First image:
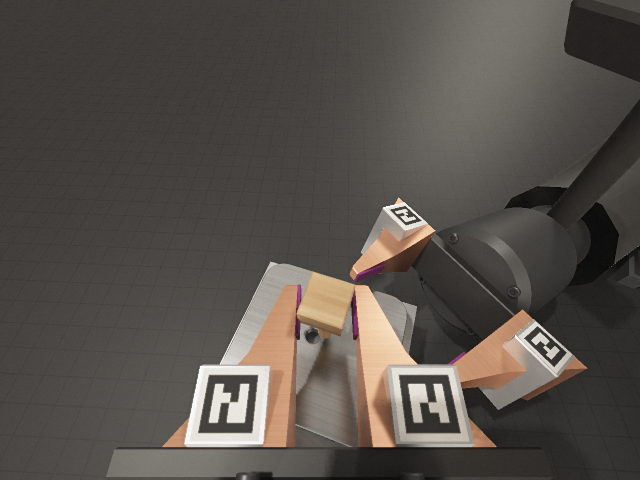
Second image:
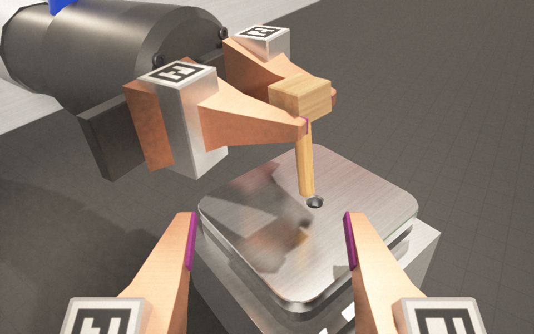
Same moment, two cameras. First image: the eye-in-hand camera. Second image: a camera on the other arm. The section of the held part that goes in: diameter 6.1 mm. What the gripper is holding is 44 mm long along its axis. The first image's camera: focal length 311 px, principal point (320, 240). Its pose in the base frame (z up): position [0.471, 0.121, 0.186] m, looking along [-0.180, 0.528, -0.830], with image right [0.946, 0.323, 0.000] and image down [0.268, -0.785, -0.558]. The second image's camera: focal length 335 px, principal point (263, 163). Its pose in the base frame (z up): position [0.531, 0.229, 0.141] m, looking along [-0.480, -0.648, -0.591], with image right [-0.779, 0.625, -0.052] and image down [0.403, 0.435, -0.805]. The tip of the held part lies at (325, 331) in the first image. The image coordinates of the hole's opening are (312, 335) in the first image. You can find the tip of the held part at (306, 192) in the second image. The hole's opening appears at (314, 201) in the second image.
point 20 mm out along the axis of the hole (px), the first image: (311, 319)
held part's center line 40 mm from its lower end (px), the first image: (326, 302)
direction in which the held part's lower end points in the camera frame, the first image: [0.00, 0.48, 0.88]
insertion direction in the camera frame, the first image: [0.00, 0.56, 0.83]
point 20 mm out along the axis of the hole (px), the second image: (316, 162)
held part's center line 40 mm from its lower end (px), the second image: (299, 95)
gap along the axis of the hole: 8.7 mm
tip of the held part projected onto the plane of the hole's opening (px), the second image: (306, 208)
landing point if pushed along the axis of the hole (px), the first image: (324, 337)
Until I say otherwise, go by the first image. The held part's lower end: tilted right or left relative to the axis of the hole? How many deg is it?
0°
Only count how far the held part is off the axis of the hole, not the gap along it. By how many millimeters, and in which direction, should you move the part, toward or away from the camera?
1.0 mm away from the camera
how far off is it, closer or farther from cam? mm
closer, 1.0 mm
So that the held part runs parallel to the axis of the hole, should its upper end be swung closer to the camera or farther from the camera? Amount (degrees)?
farther, 5°
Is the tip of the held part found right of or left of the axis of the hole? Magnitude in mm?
right, 5.5 mm
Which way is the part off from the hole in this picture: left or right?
right
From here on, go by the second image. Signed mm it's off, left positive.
3.2 mm
